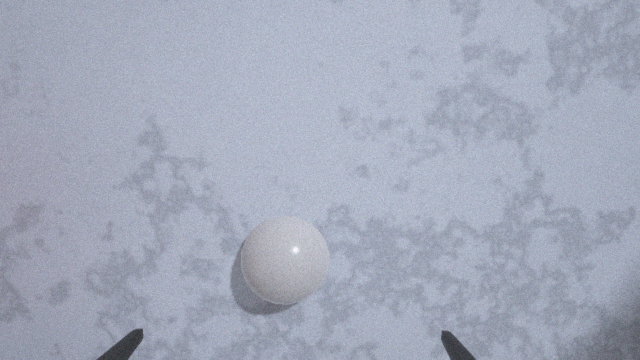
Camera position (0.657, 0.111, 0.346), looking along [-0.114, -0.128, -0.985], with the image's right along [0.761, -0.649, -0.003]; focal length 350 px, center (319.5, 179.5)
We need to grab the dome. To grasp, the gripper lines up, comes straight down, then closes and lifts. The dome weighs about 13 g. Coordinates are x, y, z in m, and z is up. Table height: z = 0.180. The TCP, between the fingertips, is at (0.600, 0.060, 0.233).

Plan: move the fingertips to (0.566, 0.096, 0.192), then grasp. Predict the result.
A finger hits the dome on the way in.

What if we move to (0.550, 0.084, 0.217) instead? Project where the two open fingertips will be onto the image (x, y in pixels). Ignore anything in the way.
(33, 343) and (294, 344)

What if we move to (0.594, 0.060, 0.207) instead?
(162, 305) and (409, 307)

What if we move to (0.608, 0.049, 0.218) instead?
(196, 317) and (462, 319)

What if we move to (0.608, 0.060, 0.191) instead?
(199, 270) and (425, 271)

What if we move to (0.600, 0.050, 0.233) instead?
(163, 352) and (458, 354)

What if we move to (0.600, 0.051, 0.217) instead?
(178, 324) and (441, 325)

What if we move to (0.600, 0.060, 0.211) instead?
(169, 301) and (423, 303)
